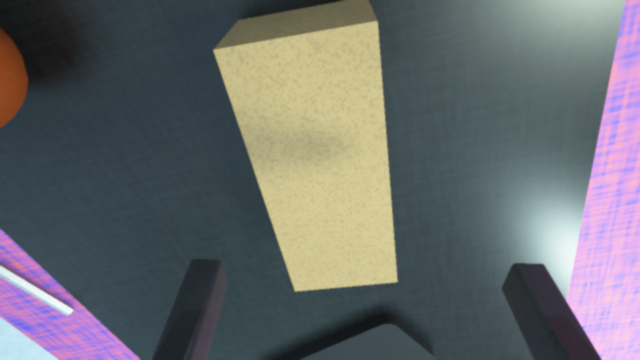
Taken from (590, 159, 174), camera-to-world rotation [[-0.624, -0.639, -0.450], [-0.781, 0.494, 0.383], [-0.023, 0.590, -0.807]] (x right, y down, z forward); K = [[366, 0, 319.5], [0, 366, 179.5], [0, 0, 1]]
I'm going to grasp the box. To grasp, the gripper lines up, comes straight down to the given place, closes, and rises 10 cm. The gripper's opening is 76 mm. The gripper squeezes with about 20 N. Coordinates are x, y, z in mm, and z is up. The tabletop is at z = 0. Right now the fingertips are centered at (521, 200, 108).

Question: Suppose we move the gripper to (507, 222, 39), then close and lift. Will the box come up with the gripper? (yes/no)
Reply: yes

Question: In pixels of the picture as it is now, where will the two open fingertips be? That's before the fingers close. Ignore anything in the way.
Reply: (249, 188) and (413, 189)

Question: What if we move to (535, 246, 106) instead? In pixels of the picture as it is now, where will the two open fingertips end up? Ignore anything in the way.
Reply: (89, 302) and (335, 305)
